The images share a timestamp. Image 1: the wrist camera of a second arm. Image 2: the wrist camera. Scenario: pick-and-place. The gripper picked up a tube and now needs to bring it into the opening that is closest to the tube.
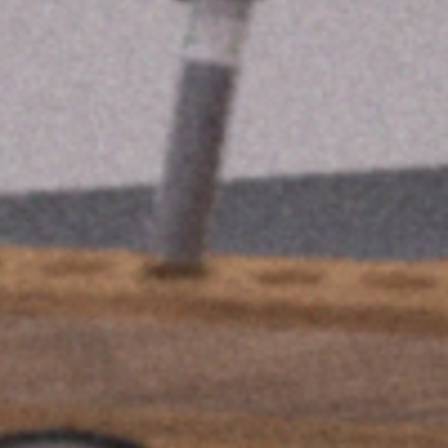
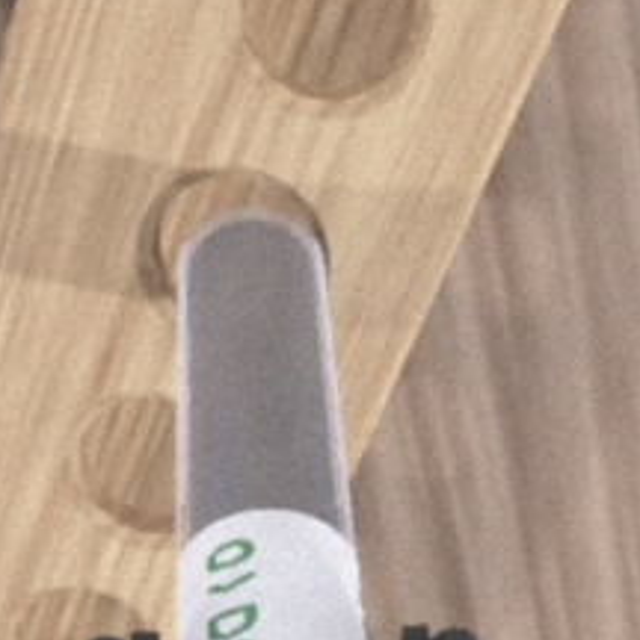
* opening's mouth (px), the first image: x=178, y=270
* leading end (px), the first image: x=175, y=261
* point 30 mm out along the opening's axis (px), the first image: x=179, y=123
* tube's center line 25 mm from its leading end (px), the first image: x=196, y=141
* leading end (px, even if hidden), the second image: x=250, y=263
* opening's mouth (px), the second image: x=232, y=261
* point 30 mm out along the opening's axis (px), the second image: x=180, y=408
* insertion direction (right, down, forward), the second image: [0.09, -0.52, 0.85]
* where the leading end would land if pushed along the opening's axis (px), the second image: x=252, y=257
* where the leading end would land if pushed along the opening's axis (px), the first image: x=175, y=268
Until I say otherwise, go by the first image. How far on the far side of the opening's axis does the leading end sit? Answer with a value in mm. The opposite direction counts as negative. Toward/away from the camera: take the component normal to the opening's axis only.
2
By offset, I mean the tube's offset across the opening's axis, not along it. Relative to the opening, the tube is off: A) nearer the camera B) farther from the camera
B
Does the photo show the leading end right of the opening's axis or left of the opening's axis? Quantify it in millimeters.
1 mm left
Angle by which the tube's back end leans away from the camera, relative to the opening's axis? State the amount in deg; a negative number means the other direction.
10
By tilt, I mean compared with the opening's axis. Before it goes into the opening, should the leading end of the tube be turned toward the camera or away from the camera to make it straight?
away
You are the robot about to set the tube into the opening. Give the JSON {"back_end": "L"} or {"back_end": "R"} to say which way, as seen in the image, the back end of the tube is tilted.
{"back_end": "R"}
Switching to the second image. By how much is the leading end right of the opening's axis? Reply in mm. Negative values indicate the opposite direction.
1
